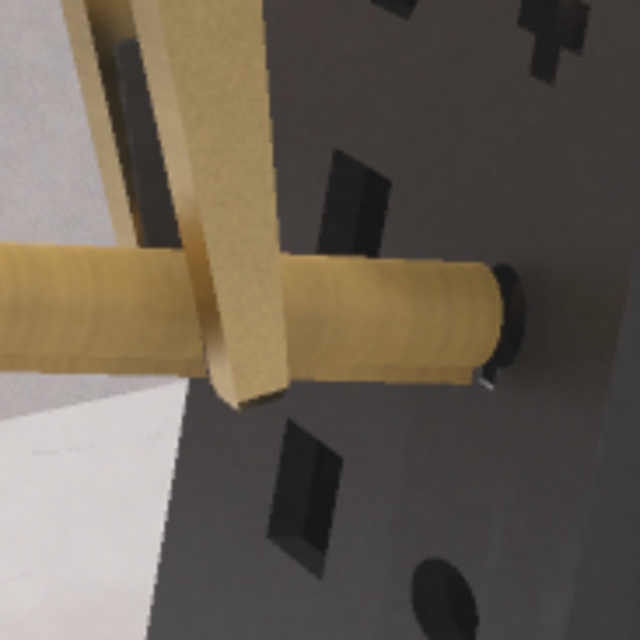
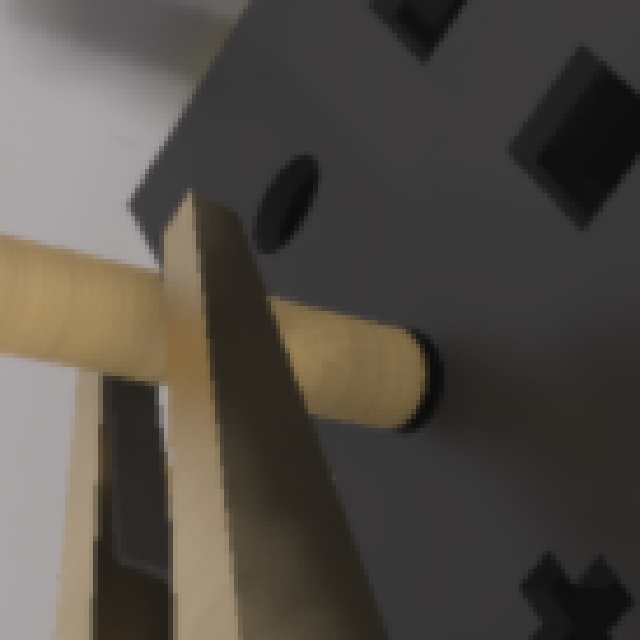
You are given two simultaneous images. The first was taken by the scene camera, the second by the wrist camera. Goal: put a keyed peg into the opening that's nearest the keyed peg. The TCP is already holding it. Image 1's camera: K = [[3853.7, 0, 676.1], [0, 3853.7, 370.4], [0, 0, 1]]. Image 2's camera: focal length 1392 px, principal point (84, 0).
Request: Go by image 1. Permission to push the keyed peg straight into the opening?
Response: Yes. It's lined up and straight, so push it straight in.

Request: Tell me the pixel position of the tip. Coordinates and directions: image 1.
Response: (475, 314)

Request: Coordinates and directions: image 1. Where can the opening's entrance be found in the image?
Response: (497, 316)

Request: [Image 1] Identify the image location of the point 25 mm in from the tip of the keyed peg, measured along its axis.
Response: (292, 308)

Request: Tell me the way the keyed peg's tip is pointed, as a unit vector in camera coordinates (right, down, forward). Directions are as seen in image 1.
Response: [0.84, 0.02, 0.54]

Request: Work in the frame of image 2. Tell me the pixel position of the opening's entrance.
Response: (405, 380)

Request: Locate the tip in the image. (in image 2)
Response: (388, 377)

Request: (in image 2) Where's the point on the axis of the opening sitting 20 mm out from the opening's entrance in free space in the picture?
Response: (288, 355)

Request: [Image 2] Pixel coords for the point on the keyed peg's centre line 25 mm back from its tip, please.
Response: (237, 344)

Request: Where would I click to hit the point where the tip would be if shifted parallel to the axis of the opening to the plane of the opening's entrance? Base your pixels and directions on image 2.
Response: (405, 381)

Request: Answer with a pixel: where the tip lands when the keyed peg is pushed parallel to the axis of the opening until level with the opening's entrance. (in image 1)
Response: (497, 315)

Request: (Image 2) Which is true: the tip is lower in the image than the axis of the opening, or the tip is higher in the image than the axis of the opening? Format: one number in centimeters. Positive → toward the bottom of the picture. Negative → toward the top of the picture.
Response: 0.01
